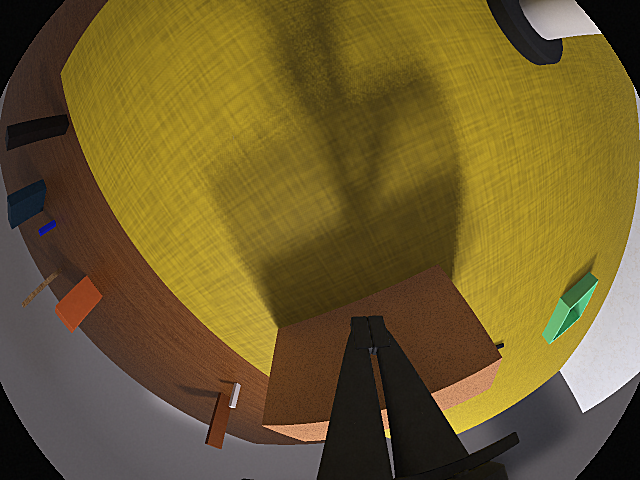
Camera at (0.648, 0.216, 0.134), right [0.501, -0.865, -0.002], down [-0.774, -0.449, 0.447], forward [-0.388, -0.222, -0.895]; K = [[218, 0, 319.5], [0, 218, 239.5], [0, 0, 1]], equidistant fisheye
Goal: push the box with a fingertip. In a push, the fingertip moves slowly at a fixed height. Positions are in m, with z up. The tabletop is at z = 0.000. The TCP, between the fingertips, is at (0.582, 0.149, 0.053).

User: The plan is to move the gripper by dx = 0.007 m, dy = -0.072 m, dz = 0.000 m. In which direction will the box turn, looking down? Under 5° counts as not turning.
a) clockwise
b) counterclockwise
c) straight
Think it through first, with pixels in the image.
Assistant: The push goes from (366, 320) to (447, 339).
In the image, it goes mostly right.
The center of mass is at (374, 364). Projected to the push's height, it's at (375, 370).
The push's line passes above the center of mass.
Pushing right, above the center of mass, turns it clockwise.
Answer: a
